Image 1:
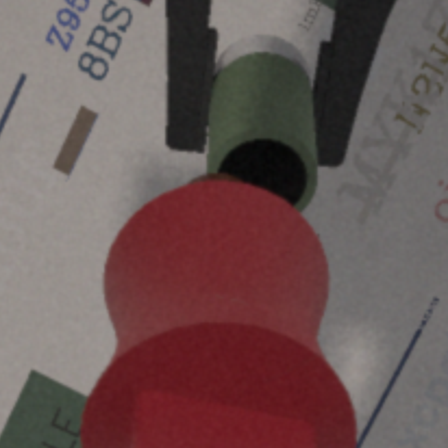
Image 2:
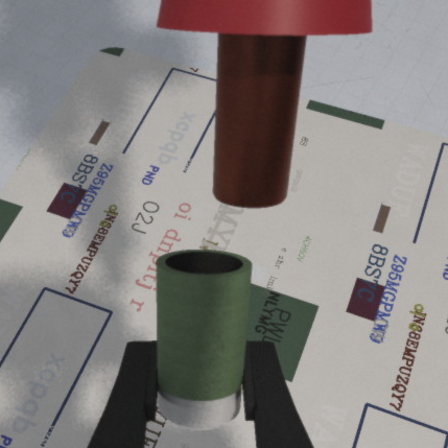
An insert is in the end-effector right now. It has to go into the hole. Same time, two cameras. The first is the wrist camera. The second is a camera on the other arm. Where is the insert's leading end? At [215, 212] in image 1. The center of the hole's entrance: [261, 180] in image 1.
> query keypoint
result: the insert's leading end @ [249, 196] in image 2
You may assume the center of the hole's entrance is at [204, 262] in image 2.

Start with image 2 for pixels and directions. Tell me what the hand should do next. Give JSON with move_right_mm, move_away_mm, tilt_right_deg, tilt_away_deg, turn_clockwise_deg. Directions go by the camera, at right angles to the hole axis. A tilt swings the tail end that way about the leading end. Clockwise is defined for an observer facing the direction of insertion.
{"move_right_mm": -6.6, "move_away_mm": 0.6, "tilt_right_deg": 0, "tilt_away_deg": 8, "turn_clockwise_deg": 0}
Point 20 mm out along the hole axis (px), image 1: [262, 265]
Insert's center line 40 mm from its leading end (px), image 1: [217, 379]
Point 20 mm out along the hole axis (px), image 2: [208, 126]
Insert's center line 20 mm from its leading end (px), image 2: [261, 38]
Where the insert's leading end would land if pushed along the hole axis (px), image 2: [244, 265]
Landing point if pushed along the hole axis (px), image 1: [216, 168]
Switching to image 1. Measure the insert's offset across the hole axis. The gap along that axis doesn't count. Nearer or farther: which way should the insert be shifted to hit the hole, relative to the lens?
Farther
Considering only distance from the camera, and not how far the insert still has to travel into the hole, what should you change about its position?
Move it farther from the camera
